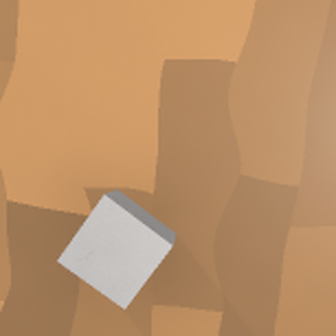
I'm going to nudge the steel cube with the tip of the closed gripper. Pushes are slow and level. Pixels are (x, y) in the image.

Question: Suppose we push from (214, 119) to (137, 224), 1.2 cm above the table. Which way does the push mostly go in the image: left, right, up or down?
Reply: down

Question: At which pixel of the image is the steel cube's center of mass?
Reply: (120, 246)

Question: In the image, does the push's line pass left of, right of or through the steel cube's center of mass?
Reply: Through it

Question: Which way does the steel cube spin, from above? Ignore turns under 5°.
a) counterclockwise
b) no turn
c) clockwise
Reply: b
